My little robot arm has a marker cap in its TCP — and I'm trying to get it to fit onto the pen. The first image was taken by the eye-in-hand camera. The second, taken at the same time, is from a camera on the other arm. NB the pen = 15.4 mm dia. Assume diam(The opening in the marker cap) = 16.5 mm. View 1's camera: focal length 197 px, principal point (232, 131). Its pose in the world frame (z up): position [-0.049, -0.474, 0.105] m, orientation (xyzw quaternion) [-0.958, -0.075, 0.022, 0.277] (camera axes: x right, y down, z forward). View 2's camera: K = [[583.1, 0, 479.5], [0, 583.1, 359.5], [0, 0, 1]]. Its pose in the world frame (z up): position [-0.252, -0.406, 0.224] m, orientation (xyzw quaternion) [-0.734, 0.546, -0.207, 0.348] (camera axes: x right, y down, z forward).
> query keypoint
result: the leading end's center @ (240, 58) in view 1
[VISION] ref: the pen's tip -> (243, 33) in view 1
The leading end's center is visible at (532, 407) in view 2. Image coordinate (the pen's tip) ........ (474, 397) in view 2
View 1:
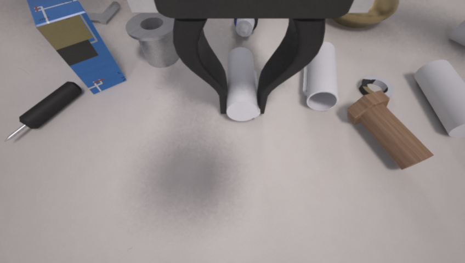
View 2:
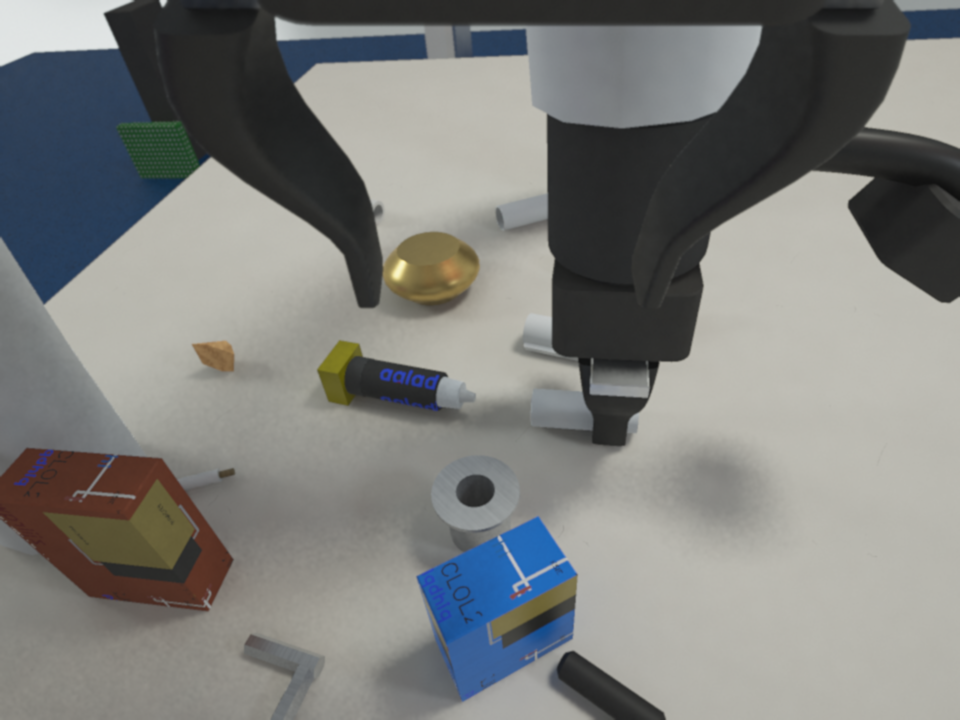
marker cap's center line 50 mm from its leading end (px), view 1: (242, 111)
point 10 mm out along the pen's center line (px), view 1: (241, 41)
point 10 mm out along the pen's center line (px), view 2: (493, 401)
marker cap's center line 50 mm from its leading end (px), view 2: (637, 413)
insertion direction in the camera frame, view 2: [-0.95, -0.16, 0.28]
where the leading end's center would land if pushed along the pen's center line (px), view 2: (475, 396)
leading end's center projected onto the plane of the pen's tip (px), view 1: (245, 34)

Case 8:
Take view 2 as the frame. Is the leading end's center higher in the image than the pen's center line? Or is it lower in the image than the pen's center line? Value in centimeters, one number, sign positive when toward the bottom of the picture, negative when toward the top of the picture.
-0.08

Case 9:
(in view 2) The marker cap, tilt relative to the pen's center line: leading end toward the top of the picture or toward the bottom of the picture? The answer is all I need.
down

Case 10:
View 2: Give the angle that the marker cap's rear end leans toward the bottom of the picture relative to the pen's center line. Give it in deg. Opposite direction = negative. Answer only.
-7.1

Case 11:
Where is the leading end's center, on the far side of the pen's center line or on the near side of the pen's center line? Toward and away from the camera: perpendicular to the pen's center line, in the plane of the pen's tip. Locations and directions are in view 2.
far side

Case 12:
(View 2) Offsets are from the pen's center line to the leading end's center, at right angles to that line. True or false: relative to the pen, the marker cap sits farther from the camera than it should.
True

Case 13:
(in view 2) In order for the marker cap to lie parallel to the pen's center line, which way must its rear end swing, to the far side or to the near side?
near side

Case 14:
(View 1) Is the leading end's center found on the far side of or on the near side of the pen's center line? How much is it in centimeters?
far side, 0.05 cm

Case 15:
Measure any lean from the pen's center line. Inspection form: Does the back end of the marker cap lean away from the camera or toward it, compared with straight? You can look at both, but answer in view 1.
The back end leans 2.0° toward the camera.

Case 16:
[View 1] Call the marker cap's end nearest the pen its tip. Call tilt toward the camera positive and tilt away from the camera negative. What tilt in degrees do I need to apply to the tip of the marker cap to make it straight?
+2.0°
